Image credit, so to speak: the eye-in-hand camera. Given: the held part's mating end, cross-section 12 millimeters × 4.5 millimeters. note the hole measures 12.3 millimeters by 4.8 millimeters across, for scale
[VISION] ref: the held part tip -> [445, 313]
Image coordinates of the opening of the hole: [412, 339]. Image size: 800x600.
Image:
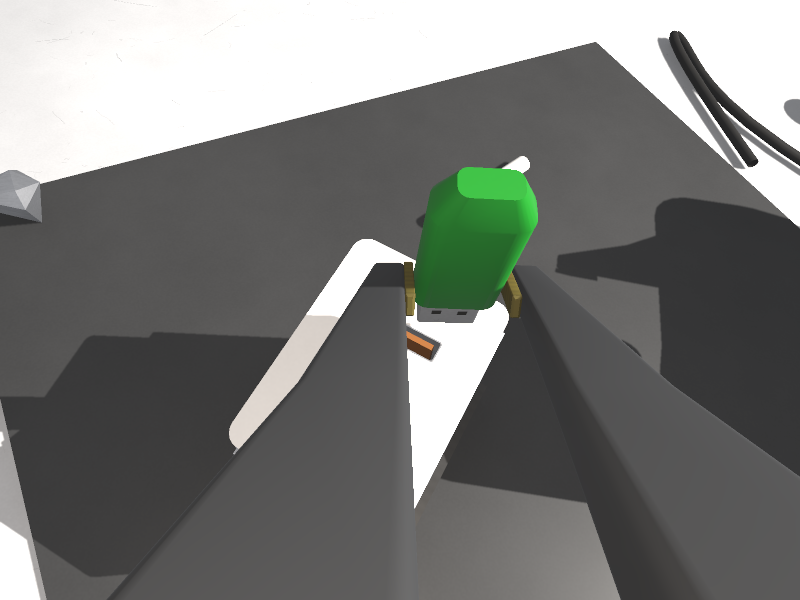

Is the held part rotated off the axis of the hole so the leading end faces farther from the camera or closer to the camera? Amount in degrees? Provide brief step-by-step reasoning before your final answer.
Leading end at [445, 313]
30 mm back along its center line: [470, 244]
If it were straight, that would be at [463, 241]
The difference has a component of 1.8 px closer to the camera
At about 5.06 px/mm, that's 1.8 / 5.06 = 0.4 mm
Its tail end leans asin(0.4 / 30) = 1° that way, so its leading end points farther from the camera
=> farther, 1°
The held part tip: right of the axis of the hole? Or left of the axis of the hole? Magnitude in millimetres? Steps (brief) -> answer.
Leading end at [445, 313], hole at [412, 339]
Gap along the axis ≈ 9.3 mm
Pushed straight in, it lands at [440, 330]
Its miss has a component of 25.8 px right
Scale that way ≈ 4.42 px/mm
Offset = 25.8 / 4.42 = 5.8 mm
=> right, 5.8 mm
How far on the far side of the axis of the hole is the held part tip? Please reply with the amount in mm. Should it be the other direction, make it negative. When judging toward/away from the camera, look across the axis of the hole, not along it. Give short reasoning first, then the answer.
Leading end at [445, 313], hole at [412, 339]
Gap along the axis ≈ 9.3 mm
Pushed straight in, it lands at [440, 330]
Its miss has a component of 15.4 px farther from the camera
Scale that way ≈ 4.08 px/mm
Offset = 15.4 / 4.08 = 3.8 mm
=> 3.8
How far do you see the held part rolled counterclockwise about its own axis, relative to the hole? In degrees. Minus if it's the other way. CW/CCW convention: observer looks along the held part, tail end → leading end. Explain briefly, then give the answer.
Across its leading end, its midline runs from [417, 312] to [472, 314]
Matched to the hole, that would run from [420, 300] to [469, 326]
So it's rolled about 28° counterclockwise
=> 28
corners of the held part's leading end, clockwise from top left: [417, 302], [472, 304], [473, 324], [417, 322]
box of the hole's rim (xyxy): [383, 319, 441, 361]
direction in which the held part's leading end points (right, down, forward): [-0.07, 0.41, 0.91]
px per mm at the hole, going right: 4.4
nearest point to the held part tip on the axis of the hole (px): [414, 323]
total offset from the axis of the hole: 7.0 mm
